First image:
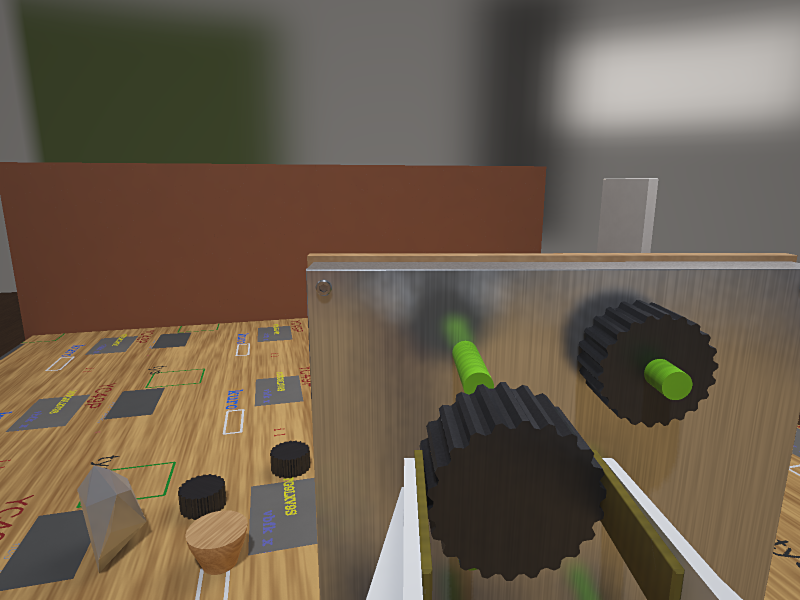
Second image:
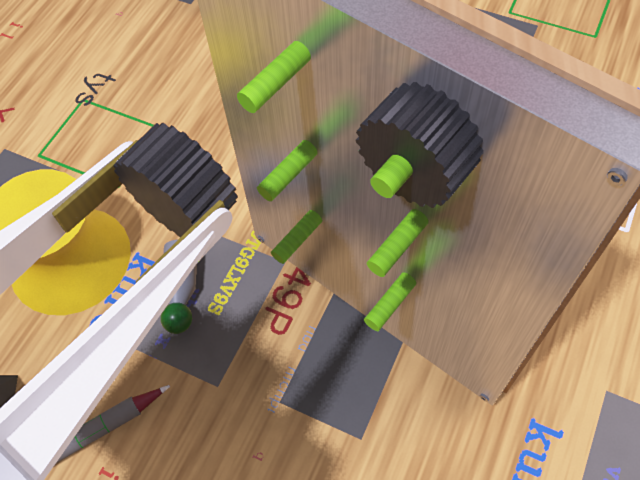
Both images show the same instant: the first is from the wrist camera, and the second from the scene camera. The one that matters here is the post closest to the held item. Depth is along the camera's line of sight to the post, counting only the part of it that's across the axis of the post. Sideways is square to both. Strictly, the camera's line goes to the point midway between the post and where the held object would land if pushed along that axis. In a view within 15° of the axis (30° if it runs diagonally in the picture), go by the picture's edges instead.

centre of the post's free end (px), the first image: (478, 386)
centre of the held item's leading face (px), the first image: (496, 454)
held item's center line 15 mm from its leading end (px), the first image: (513, 496)
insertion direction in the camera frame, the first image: [-0.01, -0.23, 0.97]
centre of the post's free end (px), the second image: (246, 103)
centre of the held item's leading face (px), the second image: (195, 164)
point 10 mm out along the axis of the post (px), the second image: (225, 122)
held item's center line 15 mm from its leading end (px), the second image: (162, 198)
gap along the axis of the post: 25.3 mm
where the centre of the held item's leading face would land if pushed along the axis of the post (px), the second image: (248, 114)
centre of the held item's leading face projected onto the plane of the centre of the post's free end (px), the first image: (478, 405)

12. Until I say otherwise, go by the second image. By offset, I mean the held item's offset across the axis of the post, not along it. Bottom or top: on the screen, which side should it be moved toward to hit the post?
top

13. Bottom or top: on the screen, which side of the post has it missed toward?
bottom

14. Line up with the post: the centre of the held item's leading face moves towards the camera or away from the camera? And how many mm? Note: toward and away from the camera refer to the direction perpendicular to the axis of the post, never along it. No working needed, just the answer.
towards, 4.5 mm

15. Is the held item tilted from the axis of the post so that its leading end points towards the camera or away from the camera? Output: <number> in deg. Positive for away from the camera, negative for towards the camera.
0

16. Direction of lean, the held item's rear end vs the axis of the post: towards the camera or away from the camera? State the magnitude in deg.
0°

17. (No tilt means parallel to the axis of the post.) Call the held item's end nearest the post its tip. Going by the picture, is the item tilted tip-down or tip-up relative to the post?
tip-up

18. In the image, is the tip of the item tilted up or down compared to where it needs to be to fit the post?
up
